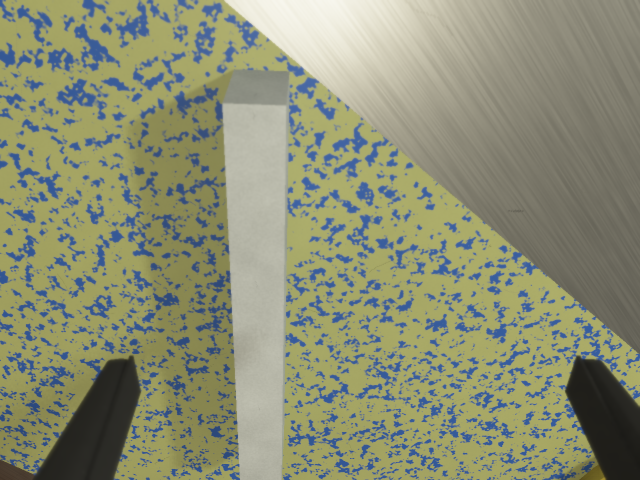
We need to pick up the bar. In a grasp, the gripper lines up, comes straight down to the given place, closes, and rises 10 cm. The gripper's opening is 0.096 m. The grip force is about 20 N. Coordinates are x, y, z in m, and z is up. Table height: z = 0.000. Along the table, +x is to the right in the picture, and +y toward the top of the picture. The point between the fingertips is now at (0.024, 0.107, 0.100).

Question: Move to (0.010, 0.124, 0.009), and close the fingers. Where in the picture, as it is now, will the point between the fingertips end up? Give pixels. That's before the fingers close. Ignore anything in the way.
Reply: (298, 135)

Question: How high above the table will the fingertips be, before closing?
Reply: 0.009 m

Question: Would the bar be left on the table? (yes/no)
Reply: no
